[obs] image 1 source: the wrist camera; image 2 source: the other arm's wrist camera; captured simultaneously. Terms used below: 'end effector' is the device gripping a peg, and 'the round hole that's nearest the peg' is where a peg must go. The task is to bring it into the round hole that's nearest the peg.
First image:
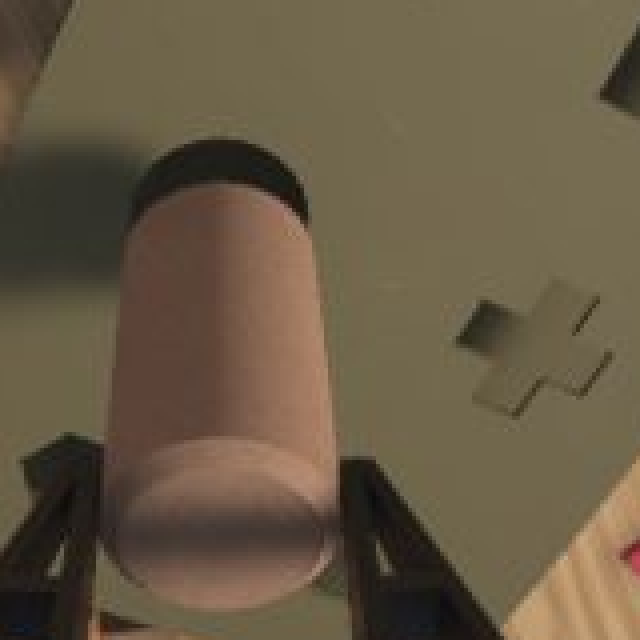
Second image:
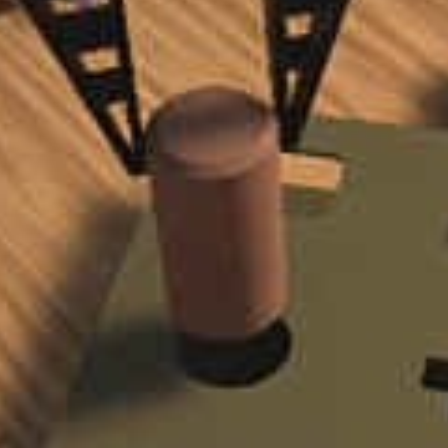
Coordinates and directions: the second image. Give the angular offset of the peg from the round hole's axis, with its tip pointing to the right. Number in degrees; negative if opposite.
0
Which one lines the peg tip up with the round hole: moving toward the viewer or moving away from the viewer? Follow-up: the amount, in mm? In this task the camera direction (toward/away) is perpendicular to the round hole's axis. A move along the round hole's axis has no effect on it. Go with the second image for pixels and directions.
1.2 mm toward
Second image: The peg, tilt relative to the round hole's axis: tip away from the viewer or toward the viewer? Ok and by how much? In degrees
4 degrees away
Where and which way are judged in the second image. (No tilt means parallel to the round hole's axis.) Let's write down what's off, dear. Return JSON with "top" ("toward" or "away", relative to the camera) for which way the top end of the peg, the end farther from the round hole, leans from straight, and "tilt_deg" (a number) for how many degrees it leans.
{"top": "toward", "tilt_deg": 4}
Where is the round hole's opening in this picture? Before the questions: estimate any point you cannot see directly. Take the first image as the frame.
[219, 220]
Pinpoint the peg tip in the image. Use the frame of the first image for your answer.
[219, 256]
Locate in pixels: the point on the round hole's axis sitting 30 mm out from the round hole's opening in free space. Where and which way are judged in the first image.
[220, 339]
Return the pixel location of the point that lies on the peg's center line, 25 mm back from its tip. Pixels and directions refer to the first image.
[219, 377]
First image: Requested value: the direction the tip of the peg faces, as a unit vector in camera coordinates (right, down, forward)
[0.02, -0.53, 0.85]
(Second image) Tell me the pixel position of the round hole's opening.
[233, 343]
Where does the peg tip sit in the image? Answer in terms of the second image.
[227, 300]
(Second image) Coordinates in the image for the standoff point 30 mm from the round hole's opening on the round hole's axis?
[222, 242]
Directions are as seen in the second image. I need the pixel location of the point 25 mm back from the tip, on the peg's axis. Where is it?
[219, 218]
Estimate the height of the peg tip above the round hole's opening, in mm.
12.2
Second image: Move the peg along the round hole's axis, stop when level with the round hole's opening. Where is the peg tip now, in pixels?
[231, 339]
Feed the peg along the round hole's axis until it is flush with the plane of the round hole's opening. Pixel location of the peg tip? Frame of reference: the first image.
[218, 212]
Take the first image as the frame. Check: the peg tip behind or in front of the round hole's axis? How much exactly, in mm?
1.3 mm in front
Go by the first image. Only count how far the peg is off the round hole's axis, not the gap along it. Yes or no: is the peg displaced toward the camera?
Yes
